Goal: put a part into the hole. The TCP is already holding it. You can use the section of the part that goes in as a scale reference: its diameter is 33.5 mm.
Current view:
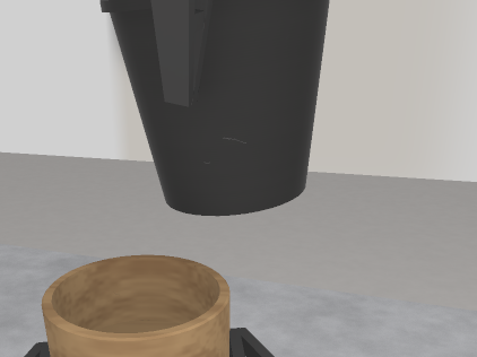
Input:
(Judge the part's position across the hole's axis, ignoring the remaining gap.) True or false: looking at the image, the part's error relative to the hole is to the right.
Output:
True
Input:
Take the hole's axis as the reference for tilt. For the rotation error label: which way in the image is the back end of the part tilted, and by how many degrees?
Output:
Left, 6°
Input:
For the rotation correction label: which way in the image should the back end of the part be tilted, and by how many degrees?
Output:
Right, 6°
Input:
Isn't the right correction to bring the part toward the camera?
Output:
Yes
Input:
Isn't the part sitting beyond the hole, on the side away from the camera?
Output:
Yes
